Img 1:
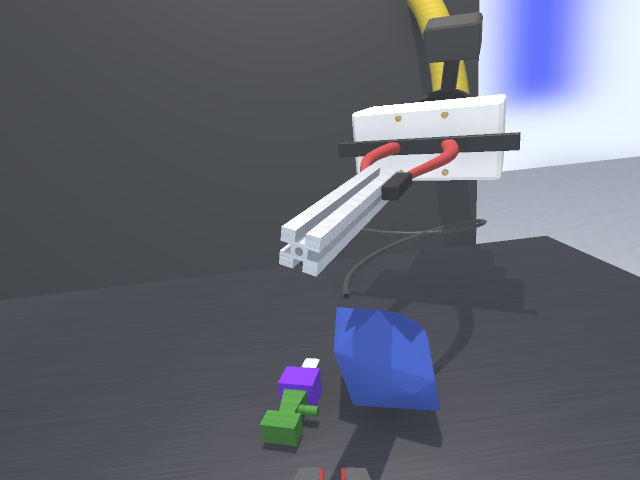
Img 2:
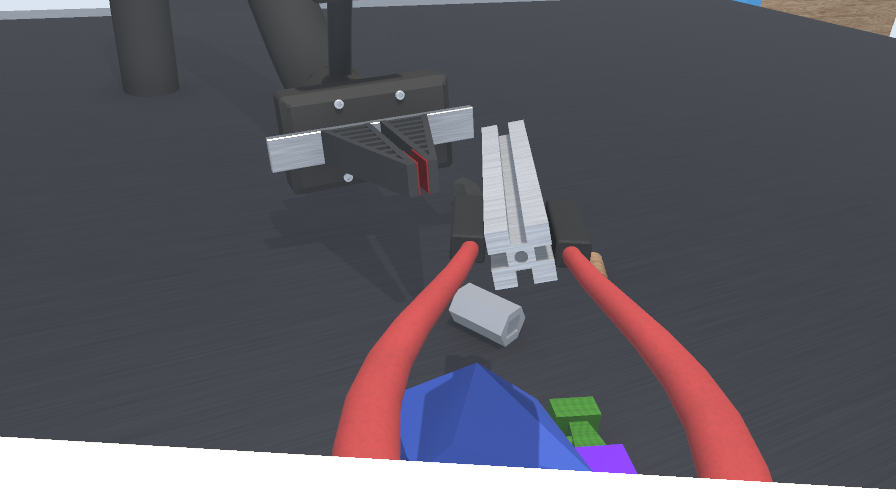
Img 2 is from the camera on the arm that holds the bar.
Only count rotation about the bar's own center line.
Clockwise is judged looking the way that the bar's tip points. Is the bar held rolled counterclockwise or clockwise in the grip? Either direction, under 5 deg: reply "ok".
counterclockwise
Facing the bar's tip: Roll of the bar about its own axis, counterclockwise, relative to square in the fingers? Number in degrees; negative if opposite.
-14
